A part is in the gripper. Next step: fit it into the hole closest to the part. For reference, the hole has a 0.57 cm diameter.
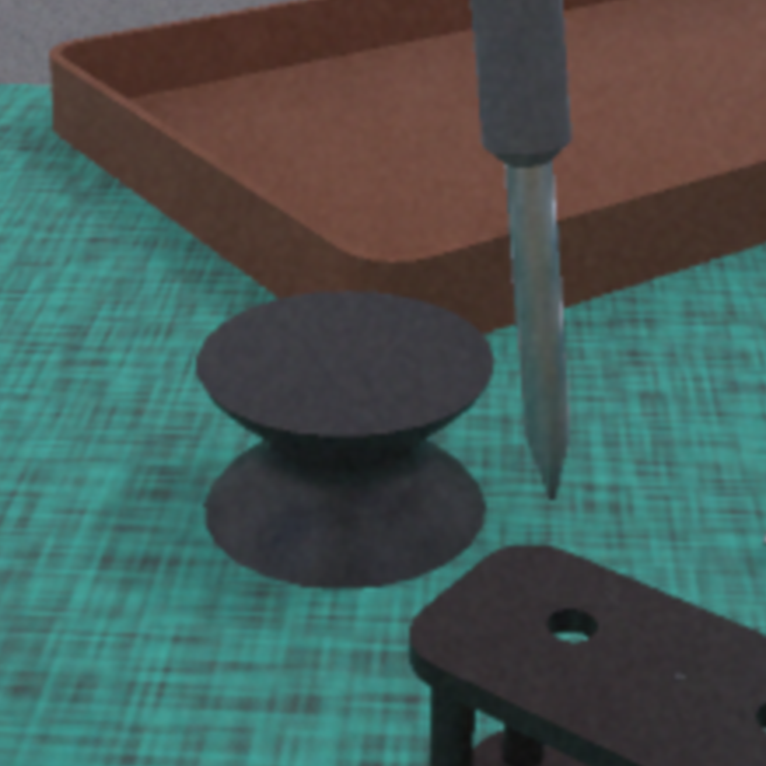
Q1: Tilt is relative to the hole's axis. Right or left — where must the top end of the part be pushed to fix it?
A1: It must be pushed to the right.

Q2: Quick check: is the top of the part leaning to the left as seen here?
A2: Yes.

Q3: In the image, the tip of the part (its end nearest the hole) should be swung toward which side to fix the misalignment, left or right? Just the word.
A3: left

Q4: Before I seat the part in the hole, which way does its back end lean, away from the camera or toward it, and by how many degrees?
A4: Away from the camera, by 5 degrees.

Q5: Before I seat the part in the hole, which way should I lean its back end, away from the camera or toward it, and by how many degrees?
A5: Toward the camera, by 5 degrees.

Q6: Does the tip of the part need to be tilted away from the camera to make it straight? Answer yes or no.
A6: yes

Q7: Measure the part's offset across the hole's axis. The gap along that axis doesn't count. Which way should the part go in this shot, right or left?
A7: It should go right.
